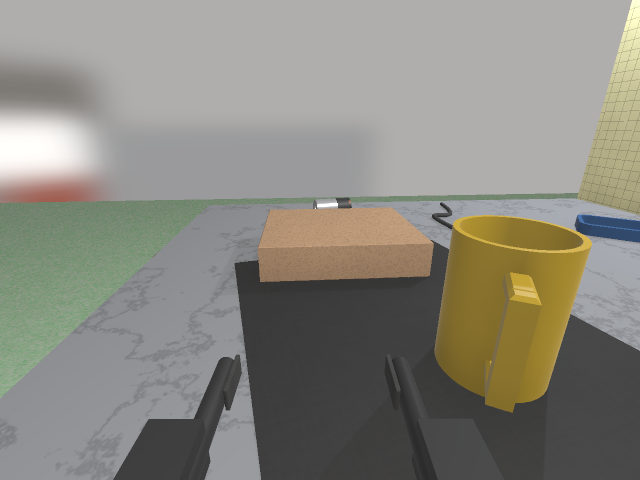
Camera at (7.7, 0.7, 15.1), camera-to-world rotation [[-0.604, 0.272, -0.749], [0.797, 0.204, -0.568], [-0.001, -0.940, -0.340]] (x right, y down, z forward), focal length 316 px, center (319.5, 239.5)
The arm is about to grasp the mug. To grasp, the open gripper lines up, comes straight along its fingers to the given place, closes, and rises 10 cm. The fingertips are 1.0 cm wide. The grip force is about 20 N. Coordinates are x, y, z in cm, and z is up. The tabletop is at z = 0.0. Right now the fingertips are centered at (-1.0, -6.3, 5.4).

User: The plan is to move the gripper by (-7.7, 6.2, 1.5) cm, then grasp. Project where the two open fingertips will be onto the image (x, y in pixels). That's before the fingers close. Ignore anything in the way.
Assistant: (444, 305) and (572, 304)

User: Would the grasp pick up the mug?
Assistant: Yes.

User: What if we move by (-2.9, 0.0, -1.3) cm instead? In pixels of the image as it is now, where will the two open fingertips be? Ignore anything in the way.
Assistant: (287, 351) and (408, 351)

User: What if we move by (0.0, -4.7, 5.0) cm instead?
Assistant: (166, 233) and (300, 233)
